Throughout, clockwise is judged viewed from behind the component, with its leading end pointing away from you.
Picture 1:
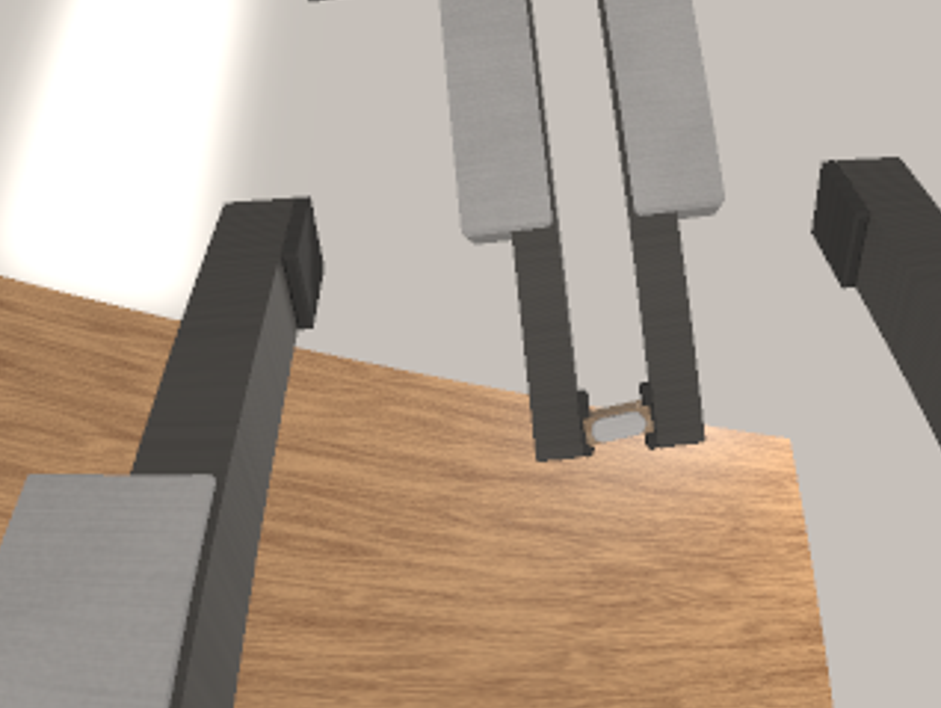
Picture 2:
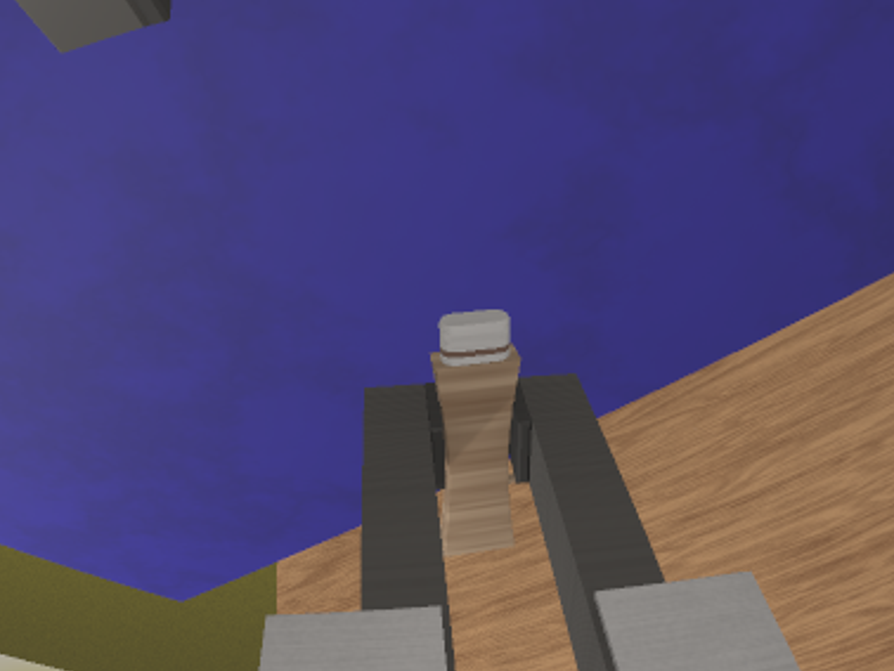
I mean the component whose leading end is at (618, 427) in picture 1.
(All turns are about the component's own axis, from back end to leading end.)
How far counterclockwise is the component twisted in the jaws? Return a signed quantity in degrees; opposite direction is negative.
-6
